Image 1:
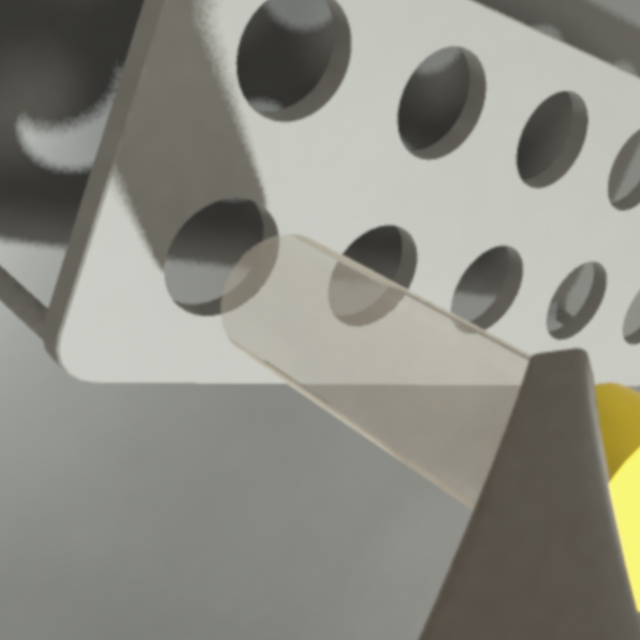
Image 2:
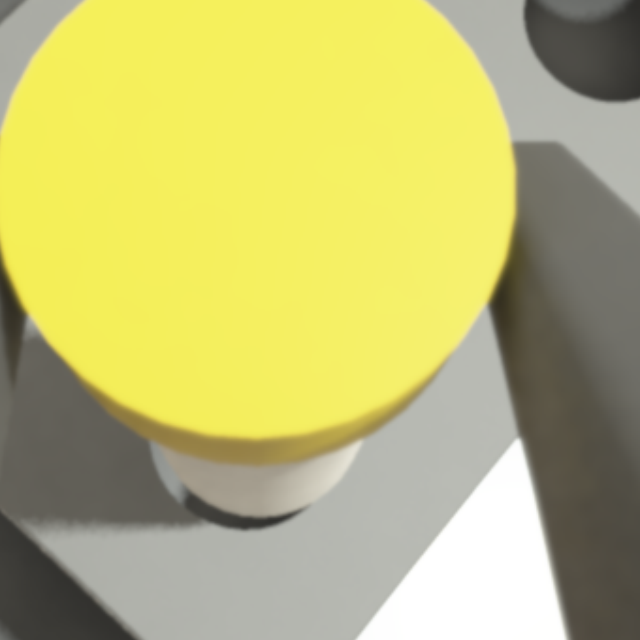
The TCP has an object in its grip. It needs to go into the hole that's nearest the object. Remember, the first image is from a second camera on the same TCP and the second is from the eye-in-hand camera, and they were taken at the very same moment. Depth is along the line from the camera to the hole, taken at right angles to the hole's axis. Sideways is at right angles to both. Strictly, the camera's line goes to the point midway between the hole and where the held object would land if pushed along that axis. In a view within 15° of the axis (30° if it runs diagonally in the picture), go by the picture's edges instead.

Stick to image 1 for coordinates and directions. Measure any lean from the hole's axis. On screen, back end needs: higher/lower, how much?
Lower, 4°
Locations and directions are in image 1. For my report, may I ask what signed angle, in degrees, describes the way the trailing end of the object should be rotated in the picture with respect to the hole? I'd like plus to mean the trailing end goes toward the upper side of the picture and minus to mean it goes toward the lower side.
-4°
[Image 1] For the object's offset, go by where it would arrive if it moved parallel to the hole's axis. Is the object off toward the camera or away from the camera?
toward the camera
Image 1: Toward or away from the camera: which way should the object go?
Away from the camera
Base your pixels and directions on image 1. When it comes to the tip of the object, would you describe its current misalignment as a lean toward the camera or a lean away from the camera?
Away
